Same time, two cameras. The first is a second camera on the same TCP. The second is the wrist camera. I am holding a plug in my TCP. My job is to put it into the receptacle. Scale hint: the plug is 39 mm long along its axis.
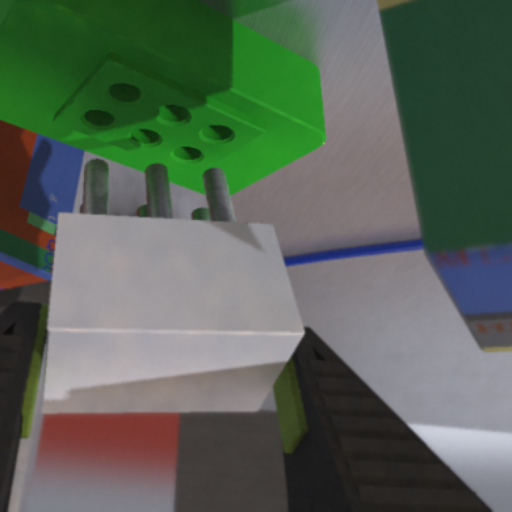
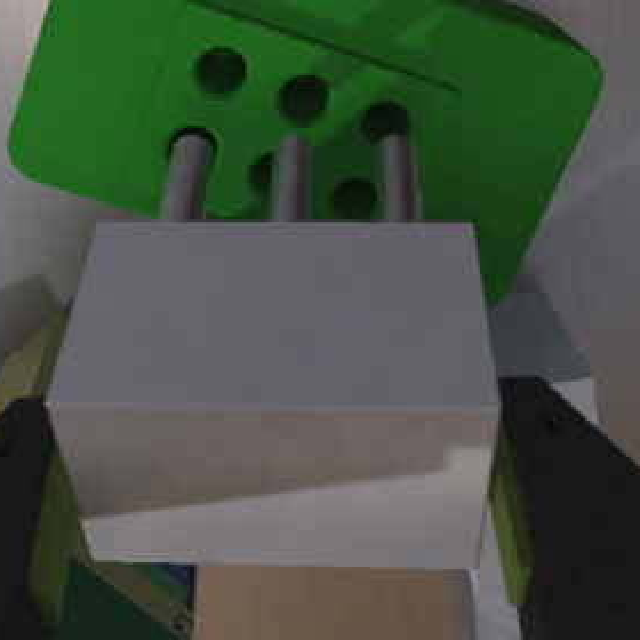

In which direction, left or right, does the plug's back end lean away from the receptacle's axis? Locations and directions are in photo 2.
Left
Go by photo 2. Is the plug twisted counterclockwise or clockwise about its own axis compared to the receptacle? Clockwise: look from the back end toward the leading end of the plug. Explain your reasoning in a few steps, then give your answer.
Across its leading end, its midline runs from (184, 187) to (408, 188)
Matched to the receptacle, that would run from (188, 155) to (398, 219)
So it's rolled about 22° counterclockwise
Answer: Counterclockwise
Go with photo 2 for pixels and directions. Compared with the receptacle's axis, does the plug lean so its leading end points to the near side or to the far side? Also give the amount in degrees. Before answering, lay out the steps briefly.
If it were straight, the plug would be seen about 25° from end-on
It's seen about 43° from end-on
Its back end leans 43 - 25 = 18° to the far side, so its leading end points to the near side
Answer: Near side, 18°
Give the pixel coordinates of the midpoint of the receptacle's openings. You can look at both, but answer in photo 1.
(158, 127)
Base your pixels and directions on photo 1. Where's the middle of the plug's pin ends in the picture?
(151, 192)
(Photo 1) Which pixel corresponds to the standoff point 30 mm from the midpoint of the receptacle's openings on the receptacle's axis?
(144, 255)
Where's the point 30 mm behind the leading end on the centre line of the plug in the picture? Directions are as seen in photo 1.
(162, 322)
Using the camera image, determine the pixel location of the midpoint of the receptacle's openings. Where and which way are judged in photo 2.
(290, 138)
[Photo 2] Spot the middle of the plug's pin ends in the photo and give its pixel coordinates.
(295, 188)
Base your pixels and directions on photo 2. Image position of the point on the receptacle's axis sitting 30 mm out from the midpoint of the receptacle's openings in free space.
(302, 240)
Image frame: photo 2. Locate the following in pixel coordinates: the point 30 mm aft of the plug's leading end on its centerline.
(282, 403)
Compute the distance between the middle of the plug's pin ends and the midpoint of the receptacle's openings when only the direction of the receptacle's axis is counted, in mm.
16.2 mm
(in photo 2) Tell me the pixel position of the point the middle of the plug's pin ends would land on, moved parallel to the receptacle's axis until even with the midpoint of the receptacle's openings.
(289, 138)
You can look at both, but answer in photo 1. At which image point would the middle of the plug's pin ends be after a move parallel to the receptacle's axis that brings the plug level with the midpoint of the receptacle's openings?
(158, 127)
